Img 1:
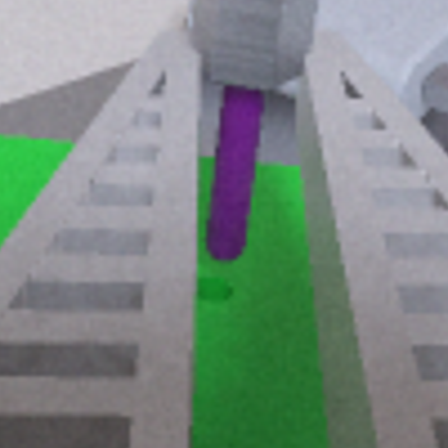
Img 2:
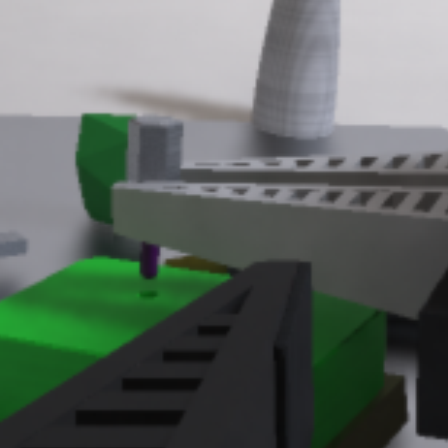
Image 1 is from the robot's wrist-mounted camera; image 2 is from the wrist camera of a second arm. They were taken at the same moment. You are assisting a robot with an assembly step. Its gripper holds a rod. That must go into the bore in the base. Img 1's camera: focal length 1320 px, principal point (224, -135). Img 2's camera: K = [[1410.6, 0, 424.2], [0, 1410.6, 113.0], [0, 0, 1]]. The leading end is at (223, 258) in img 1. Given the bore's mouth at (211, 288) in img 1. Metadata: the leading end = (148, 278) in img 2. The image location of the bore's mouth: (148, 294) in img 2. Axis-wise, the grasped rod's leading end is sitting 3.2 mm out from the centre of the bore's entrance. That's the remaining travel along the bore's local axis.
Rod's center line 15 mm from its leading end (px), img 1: (240, 124)
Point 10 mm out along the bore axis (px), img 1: (218, 198)
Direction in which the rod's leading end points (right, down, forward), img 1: [-0.11, 0.94, 0.32]
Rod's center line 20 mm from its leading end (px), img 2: (152, 189)
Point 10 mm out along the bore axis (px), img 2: (147, 250)
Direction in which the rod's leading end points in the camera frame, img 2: [-0.08, 0.98, 0.19]
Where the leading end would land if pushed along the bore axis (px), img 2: (148, 293)
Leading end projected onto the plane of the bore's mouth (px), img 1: (220, 286)

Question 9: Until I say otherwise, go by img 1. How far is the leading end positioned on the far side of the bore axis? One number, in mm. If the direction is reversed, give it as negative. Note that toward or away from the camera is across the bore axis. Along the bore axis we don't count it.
0.4

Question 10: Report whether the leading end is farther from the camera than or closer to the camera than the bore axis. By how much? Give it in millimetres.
0.4 mm farther

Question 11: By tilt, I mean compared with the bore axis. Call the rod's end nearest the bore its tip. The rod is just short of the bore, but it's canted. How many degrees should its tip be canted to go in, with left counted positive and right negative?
-2°

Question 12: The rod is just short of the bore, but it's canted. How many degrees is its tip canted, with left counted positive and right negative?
+2°

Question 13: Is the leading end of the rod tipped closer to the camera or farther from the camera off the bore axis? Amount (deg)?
3° farther

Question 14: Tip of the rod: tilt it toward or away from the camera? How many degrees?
Toward, 3°

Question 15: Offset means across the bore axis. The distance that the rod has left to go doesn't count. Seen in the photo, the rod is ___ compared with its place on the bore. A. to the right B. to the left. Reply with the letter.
A
